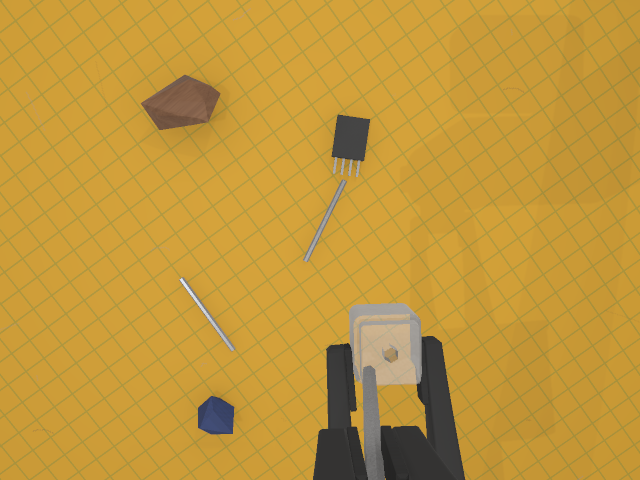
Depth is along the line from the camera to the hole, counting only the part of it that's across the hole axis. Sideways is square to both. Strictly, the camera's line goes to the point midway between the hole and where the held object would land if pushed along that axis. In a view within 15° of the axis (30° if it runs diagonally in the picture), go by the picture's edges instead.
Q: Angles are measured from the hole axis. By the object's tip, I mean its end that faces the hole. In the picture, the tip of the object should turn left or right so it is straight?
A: left
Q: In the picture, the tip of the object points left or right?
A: right
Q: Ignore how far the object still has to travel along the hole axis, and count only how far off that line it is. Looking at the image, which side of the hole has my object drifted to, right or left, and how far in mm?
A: Left, 7.4 mm
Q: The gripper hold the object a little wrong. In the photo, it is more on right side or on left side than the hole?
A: Left side
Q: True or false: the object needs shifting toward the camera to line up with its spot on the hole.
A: True
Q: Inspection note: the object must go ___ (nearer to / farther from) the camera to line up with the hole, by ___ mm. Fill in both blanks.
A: Nearer to, 0.8 mm
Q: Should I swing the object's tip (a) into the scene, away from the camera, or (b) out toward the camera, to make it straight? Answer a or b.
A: a
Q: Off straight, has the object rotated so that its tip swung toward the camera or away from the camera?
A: Toward the camera
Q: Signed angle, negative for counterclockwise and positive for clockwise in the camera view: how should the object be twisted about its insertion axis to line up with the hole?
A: -12°
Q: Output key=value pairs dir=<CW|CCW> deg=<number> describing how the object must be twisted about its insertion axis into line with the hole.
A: dir=CCW deg=12
